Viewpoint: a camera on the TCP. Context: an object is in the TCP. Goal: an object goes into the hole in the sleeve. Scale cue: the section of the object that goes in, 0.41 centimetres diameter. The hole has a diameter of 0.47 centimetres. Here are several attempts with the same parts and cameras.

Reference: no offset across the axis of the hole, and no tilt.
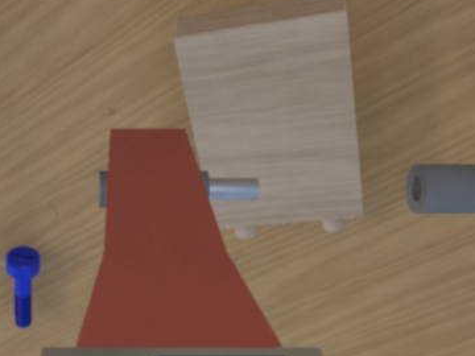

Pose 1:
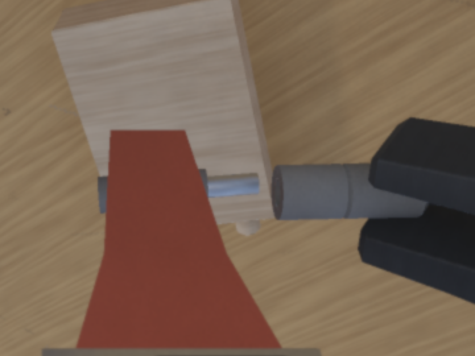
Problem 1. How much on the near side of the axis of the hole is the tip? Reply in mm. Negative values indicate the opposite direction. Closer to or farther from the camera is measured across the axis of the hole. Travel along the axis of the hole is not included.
-15.0
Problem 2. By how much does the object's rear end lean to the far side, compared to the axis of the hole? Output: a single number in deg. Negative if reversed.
2.9

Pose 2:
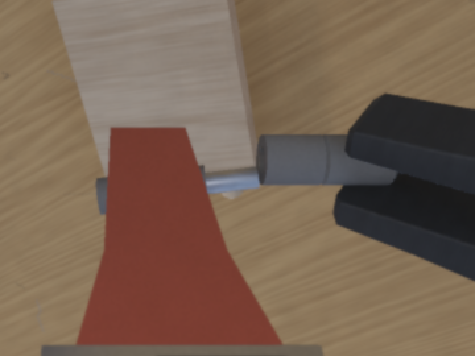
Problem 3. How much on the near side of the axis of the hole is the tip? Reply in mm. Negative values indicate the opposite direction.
-0.7
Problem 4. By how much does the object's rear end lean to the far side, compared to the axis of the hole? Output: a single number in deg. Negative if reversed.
8.4

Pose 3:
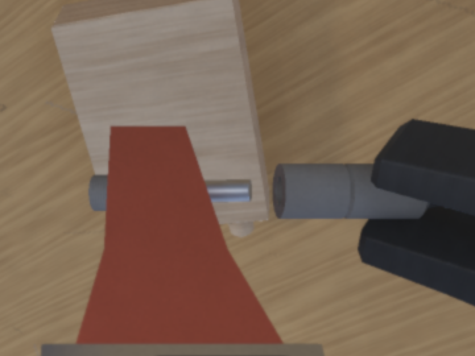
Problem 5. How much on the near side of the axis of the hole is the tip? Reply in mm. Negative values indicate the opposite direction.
-9.5
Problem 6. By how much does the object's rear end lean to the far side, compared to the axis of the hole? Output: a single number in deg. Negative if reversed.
20.8

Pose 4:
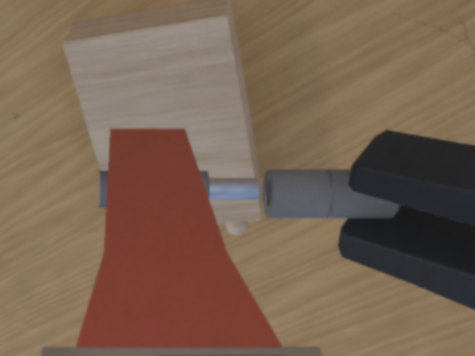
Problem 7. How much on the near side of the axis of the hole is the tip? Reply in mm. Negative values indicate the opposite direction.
1.4
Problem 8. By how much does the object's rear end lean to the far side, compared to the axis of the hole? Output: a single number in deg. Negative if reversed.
0.0

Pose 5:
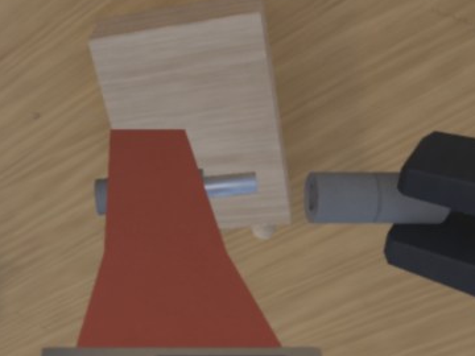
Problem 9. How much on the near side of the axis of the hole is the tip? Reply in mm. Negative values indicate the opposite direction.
-2.2
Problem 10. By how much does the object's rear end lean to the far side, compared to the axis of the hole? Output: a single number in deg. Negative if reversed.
10.9

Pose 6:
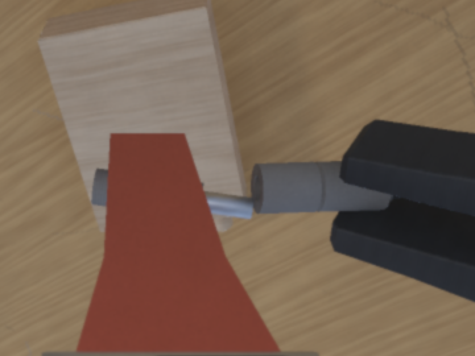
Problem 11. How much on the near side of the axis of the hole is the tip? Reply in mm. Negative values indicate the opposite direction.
-1.9
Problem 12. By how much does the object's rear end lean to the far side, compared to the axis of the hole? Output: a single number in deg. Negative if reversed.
8.4

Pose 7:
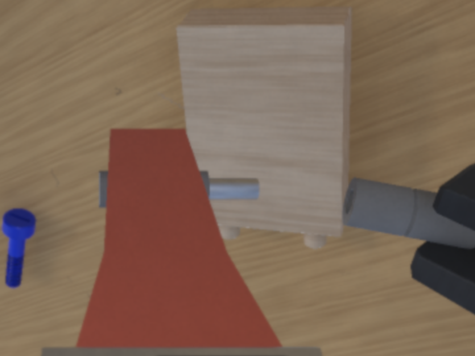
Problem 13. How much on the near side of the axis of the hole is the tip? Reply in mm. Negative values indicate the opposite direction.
3.6
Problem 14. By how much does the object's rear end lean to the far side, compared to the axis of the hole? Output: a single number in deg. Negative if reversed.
-6.8
